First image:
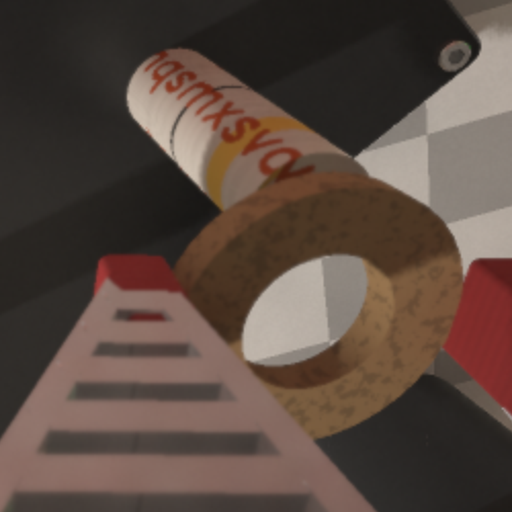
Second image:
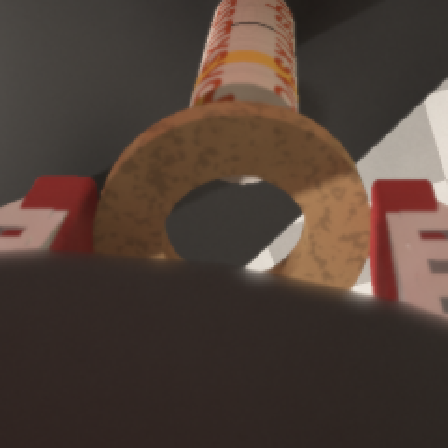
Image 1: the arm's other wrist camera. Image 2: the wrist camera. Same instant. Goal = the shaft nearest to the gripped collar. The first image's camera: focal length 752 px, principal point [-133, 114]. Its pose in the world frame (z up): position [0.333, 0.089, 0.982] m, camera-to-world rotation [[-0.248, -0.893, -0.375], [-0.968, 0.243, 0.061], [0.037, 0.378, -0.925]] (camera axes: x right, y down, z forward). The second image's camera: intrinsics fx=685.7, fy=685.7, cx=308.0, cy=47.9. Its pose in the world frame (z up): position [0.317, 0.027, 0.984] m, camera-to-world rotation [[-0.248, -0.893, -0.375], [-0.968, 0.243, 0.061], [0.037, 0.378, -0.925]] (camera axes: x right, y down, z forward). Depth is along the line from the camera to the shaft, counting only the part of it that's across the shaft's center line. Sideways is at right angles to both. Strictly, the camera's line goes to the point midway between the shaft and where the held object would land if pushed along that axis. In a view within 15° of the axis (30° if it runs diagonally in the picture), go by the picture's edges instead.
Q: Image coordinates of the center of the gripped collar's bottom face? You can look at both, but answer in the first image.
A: [294, 303]

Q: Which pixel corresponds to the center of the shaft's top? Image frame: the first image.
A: [310, 209]

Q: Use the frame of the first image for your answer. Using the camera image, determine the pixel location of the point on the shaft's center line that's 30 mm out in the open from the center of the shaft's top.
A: [509, 378]

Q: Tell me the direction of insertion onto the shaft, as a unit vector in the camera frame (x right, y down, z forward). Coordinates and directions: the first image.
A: [-0.04, -0.38, 0.92]

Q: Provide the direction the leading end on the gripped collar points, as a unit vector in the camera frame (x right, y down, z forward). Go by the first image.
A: [-0.11, -0.35, 0.93]

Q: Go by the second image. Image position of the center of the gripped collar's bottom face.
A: [235, 220]

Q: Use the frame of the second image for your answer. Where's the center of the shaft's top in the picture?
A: [241, 134]

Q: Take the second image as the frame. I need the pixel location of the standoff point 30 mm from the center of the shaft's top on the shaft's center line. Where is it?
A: [225, 289]

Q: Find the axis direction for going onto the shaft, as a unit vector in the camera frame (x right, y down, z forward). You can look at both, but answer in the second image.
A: [-0.04, -0.38, 0.92]

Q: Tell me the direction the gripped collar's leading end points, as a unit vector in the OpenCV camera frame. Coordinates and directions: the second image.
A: [-0.11, -0.35, 0.93]

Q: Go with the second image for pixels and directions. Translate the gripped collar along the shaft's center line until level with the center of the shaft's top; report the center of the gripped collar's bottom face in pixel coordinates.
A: [236, 207]

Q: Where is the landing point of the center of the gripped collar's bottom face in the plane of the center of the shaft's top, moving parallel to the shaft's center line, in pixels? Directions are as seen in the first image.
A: [281, 288]

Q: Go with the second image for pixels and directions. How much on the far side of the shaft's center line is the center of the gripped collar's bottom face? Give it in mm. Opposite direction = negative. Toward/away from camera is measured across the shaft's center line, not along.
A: 11.8

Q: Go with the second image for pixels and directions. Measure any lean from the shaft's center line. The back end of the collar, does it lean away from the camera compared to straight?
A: No

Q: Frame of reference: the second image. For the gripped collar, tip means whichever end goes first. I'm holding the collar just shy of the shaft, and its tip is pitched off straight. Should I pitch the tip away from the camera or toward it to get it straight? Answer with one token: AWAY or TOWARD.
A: TOWARD

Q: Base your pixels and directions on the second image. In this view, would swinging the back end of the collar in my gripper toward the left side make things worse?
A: No

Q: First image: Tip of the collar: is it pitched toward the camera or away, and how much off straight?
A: Toward, 2°

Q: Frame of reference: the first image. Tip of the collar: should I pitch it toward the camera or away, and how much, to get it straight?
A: Away, 2°
